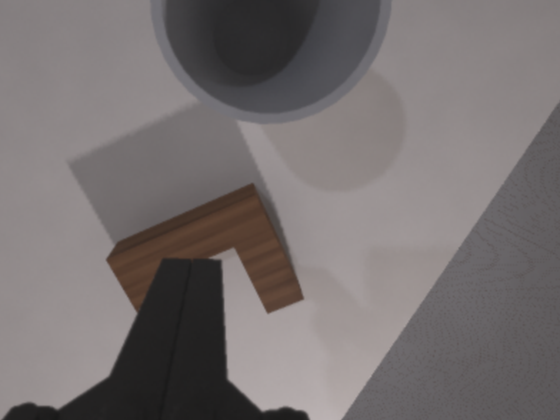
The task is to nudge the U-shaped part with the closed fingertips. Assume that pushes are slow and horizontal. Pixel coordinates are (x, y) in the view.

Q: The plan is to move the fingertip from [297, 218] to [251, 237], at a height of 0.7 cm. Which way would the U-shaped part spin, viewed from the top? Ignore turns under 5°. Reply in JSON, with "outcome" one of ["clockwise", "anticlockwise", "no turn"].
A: {"outcome": "no turn"}

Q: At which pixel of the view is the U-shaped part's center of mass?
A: [203, 261]

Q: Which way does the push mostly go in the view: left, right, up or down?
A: left
